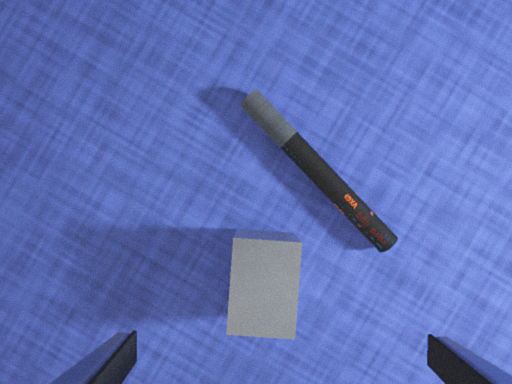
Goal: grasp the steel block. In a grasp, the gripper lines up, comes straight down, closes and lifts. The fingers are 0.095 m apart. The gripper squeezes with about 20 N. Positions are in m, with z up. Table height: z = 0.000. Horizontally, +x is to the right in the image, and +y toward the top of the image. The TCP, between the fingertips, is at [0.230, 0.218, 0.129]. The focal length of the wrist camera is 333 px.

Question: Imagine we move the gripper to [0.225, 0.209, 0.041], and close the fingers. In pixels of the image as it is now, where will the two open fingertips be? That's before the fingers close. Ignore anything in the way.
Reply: [181, 290] and [341, 292]

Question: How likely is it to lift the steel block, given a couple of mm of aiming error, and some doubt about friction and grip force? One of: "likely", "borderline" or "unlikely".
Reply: borderline
